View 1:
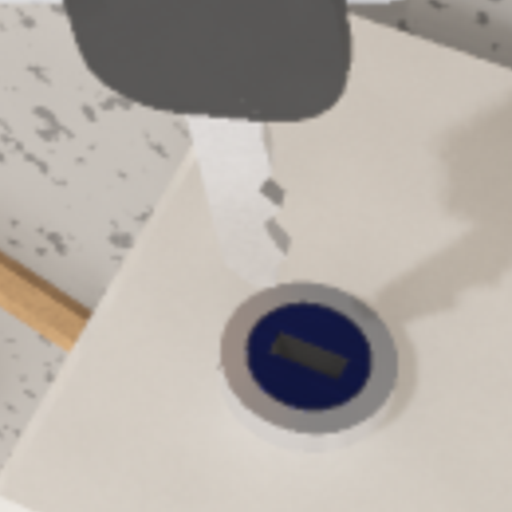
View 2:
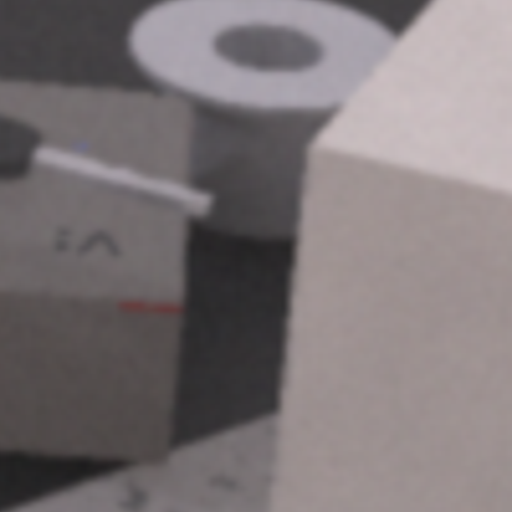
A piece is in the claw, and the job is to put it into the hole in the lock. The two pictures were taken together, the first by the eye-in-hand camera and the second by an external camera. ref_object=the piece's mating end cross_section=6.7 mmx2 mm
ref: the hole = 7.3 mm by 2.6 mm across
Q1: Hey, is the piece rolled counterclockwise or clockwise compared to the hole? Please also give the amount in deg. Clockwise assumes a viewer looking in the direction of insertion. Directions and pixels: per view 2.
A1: 10° counterclockwise
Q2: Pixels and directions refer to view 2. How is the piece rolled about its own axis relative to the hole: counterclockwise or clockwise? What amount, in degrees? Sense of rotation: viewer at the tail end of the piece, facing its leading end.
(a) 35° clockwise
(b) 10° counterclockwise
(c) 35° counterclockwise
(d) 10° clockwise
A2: b
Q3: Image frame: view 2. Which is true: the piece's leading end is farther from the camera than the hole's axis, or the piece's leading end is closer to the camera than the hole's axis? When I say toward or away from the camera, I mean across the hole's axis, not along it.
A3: Closer
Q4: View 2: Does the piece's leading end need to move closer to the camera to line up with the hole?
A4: No
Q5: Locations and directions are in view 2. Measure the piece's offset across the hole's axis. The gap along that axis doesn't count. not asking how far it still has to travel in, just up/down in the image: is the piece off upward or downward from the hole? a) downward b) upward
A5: b
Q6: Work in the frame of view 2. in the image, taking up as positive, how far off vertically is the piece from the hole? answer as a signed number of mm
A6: +1.8 mm
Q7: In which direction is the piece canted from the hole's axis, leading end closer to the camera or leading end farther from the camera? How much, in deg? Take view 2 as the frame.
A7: 12° farther
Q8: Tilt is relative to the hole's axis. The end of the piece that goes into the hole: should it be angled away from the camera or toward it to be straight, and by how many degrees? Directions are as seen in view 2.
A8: Toward the camera, 12°
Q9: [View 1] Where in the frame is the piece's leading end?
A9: x=266, y=278
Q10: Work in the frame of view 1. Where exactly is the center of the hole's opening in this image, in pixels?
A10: x=308, y=355
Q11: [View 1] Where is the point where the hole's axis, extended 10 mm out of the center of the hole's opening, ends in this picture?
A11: x=317, y=296
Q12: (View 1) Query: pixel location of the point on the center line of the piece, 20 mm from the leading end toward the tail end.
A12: x=236, y=148
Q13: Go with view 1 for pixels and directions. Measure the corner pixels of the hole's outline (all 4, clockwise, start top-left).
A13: x=279, y=331, x=347, y=359, x=338, y=379, x=269, y=351
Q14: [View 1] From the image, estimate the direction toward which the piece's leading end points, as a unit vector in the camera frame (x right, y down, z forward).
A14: [0.18, 0.69, 0.70]
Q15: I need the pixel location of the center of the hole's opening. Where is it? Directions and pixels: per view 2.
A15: x=318, y=245
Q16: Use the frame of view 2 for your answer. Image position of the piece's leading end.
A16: x=209, y=205
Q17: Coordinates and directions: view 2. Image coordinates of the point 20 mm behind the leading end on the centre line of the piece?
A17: x=75, y=169
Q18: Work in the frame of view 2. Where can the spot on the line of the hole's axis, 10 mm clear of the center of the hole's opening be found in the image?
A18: x=253, y=229
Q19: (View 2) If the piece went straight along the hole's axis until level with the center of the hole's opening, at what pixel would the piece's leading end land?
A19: x=312, y=231
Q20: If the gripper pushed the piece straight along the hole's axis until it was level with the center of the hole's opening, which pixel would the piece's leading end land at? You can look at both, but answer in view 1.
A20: x=255, y=372
